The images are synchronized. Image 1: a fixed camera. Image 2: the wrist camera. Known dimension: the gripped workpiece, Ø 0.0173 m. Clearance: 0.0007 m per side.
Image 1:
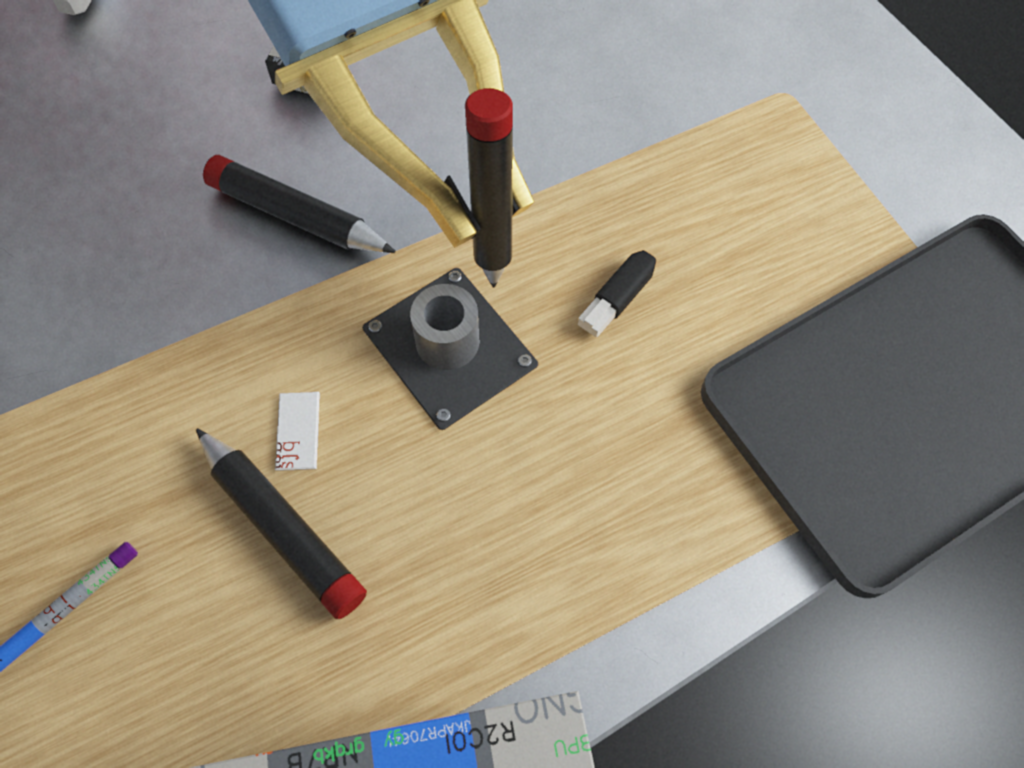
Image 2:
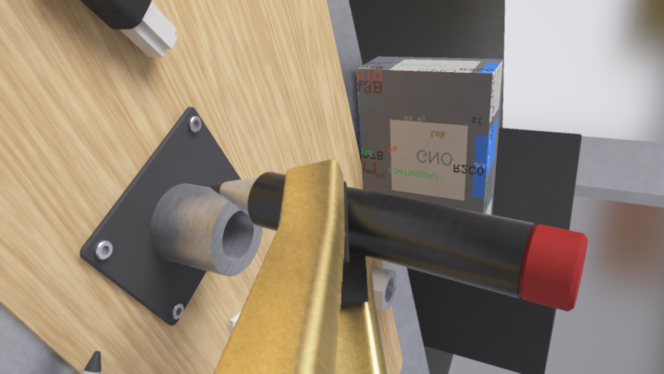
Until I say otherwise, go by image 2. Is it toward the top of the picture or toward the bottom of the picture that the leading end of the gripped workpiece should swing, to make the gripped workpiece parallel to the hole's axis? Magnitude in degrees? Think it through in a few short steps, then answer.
Leading end at (212, 186)
50 mm back along its center line: (342, 217)
If it were straight, that would be at (349, 210)
The difference has a component of 8.5 px toward the bottom of the picture
At about 3.55 px/mm, that's 8.5 / 3.55 = 2.4 mm
Its tail end leans asin(2.4 / 50) = 3° that way, so its leading end points toward the top of the picture
Answer: Down, 3 degrees
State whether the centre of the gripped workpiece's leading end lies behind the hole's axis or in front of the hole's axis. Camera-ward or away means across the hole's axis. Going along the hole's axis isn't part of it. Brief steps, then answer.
Image 2: leading end at (212, 186), hole at (238, 235)
Image 1: leading end at (493, 286), hole at (444, 313)
Let g be the gap along the axis, d the offset away from image 2's camera, and s the offset downward in image 2
s ≈ -14.7 mm
In image 2 it looks -12.0 mm out along the axis: 0.81 g + 0.58 d + 0.03 s = -12.0
In image 1 it looks 9.7 mm out along the axis: 0.49 g - 0.74 d + 0.47 s = 9.7
Solving: g = 1.2 mm, d = -21.6 mm
Answer: In front
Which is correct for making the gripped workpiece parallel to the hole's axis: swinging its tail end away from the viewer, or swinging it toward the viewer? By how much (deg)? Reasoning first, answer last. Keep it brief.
If it were straight, the gripped workpiece would be seen about 50° from end-on
It's seen about 46° from end-on
Its tail end leans 50 - 46 = 4° toward the viewer, so its leading end points away from the viewer
Answer: Away, 4 degrees
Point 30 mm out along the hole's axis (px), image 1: (440, 278)
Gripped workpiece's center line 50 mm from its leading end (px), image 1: (491, 214)
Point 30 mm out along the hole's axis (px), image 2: (309, 250)
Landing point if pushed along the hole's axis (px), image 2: (210, 186)
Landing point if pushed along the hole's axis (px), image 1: (493, 287)
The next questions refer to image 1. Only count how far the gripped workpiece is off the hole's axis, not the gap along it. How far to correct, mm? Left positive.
23.4 mm
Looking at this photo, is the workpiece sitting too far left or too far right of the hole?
It's sitting too far right.
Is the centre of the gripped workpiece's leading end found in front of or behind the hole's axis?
Behind
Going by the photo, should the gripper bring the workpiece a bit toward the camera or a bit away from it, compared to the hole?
A bit toward the camera, 11.8 mm.
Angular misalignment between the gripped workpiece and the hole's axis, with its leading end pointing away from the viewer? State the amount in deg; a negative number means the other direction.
-5
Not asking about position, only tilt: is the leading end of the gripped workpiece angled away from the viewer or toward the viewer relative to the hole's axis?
Toward
